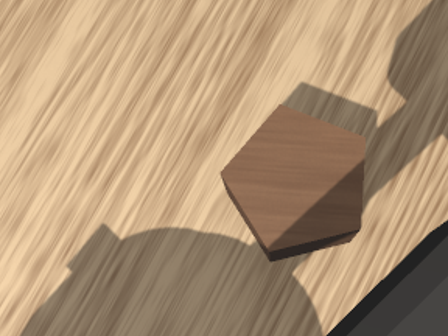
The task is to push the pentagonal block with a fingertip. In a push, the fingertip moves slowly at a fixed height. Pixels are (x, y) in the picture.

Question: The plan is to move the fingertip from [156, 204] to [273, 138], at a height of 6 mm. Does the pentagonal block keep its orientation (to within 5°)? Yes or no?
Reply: No
